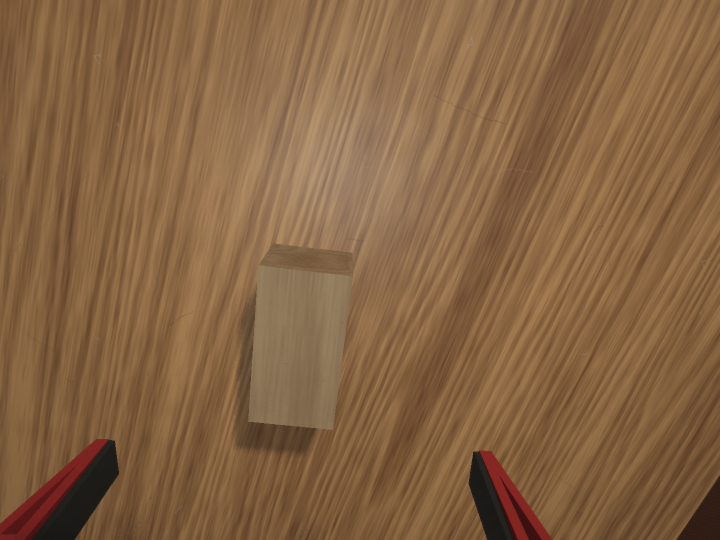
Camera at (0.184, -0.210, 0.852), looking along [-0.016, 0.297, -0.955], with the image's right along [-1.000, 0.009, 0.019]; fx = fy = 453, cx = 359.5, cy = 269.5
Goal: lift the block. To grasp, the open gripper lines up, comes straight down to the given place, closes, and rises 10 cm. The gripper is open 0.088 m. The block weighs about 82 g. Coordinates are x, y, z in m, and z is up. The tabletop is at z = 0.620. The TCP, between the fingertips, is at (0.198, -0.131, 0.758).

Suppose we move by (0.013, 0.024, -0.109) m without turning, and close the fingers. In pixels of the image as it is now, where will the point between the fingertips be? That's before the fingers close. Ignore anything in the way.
(296, 347)

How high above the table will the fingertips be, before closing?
0.029 m

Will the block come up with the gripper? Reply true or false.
true

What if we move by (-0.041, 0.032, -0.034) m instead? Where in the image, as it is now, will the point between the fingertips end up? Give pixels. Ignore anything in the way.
(432, 466)

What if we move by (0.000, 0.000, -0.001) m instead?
(296, 460)

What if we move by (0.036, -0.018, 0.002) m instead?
(138, 405)

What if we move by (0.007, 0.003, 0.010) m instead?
(263, 502)

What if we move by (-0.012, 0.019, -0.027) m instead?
(345, 450)

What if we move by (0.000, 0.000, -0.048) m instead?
(312, 365)
